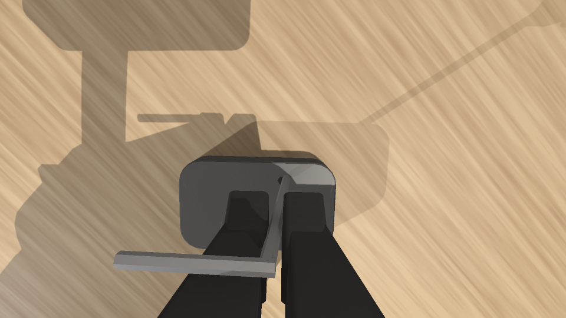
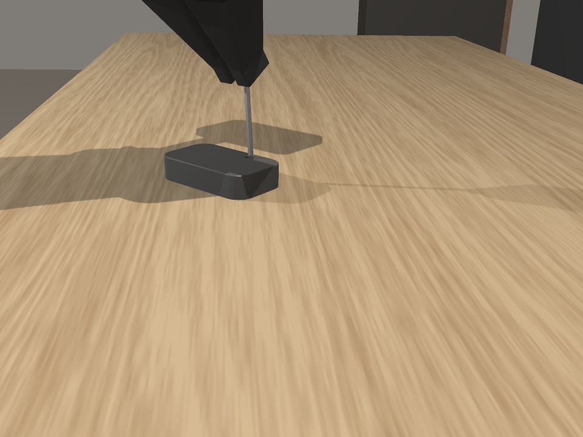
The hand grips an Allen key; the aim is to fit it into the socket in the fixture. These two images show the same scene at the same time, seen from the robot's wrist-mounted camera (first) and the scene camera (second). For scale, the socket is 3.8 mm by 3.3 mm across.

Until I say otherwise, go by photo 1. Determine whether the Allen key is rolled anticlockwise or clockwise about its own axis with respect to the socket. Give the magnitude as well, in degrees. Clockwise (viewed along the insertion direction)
Hard to tell from this view: somewhere between 5 deg clockwise and 26 deg anticlockwise. A closer look or another angle would help.
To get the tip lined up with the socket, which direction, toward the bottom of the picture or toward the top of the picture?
down
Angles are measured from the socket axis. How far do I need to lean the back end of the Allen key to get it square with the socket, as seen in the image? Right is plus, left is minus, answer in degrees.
4°
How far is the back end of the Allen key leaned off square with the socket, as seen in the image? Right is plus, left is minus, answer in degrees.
-4°
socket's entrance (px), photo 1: (281, 180)
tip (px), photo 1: (286, 178)
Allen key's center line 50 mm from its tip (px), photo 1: (277, 218)
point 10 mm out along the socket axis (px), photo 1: (282, 186)
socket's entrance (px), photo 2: (246, 157)
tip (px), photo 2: (250, 155)
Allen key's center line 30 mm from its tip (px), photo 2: (247, 104)
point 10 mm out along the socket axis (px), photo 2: (246, 140)
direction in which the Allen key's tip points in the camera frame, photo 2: [0.04, 0.94, 0.33]
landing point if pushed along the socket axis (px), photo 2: (250, 157)
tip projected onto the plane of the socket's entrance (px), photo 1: (286, 177)
